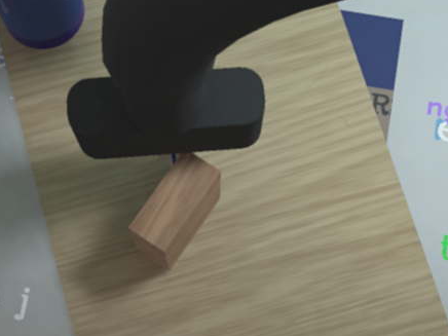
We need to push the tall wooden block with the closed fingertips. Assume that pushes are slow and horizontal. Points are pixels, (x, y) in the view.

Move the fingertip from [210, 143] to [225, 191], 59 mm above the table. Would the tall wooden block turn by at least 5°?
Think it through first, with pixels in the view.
In the view, it goes mostly down.
The center of mass is at [177, 212]. Projected to the push's height, it's at [175, 203].
The push's line passes right of the center of mass.
Pushing down, right of the center of mass, turns it clockwise.
Answer: Yes
